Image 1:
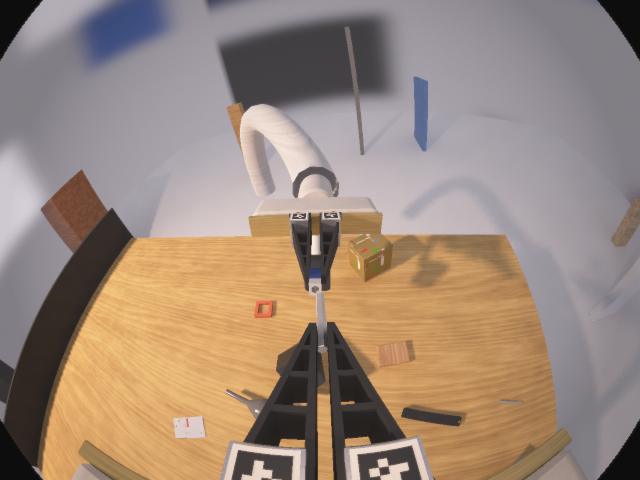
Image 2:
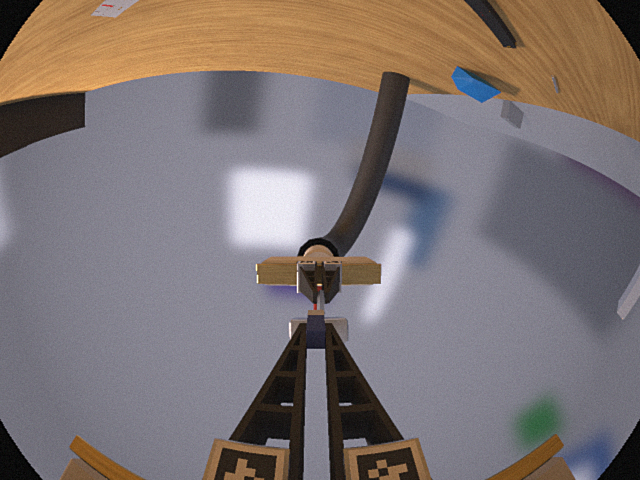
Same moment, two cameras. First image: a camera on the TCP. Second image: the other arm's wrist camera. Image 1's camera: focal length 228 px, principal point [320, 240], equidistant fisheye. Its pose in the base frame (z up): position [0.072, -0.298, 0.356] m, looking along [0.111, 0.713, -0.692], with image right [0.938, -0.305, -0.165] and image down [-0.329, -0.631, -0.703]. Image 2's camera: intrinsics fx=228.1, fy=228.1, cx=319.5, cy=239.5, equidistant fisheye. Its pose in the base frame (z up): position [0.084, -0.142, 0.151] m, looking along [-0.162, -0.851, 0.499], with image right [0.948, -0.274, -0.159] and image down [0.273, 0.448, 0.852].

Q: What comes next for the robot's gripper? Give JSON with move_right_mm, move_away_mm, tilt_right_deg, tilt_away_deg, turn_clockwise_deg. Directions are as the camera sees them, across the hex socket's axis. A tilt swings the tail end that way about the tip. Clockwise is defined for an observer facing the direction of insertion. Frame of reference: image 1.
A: {"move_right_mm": -2.8, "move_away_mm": 2.1, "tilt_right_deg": -1, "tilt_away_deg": 2, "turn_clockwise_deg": -14}

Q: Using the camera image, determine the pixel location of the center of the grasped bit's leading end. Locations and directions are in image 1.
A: [319, 295]

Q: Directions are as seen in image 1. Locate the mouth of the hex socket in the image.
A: [315, 289]

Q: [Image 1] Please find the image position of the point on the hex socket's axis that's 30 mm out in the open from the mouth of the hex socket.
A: [314, 318]

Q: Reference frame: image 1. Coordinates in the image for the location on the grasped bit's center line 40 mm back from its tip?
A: [322, 341]

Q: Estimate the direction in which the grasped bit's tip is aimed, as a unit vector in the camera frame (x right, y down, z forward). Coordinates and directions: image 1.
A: [-0.03, -0.26, 0.96]

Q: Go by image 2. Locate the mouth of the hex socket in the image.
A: [315, 317]

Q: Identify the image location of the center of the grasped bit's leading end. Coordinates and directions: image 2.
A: [321, 313]

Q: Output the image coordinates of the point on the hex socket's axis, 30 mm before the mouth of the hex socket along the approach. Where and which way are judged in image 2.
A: [315, 299]

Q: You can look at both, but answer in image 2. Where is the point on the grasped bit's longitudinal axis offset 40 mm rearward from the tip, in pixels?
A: [320, 294]

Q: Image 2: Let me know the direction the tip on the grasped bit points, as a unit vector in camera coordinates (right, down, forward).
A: [0.00, 0.02, -1.00]

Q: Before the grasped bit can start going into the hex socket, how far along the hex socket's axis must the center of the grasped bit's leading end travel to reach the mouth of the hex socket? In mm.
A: 11 mm

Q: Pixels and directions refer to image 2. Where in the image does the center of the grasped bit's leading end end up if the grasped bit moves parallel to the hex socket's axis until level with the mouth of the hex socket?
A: [321, 321]

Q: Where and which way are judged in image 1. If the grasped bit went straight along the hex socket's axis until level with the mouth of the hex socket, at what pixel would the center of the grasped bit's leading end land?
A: [319, 286]

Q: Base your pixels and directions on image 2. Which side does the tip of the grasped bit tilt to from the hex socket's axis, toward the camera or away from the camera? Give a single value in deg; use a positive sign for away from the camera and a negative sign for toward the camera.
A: -2
